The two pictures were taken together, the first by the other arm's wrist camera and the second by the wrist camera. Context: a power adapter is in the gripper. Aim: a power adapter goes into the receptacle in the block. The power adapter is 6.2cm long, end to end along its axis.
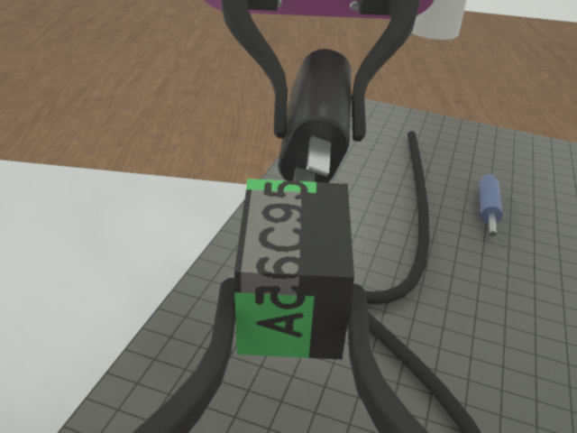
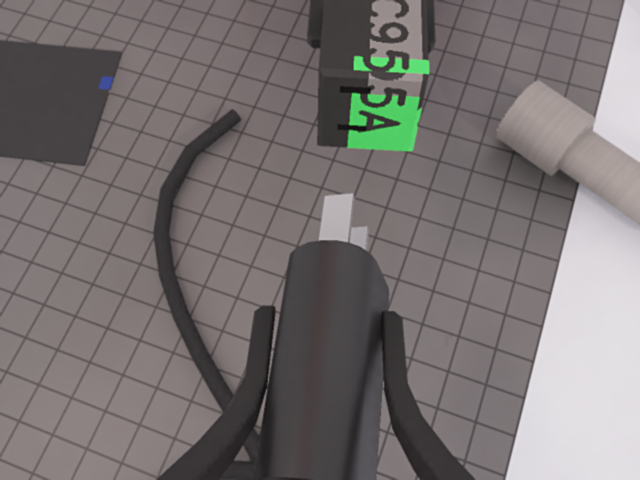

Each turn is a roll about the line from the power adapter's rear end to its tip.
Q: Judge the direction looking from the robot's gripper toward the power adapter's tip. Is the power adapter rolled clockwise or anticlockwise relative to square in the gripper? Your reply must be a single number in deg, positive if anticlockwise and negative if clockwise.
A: 18
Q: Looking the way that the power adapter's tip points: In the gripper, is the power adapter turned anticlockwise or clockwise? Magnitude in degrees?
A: 18 degrees anticlockwise
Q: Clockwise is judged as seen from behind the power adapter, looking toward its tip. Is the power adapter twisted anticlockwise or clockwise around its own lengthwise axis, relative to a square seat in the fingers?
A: anticlockwise
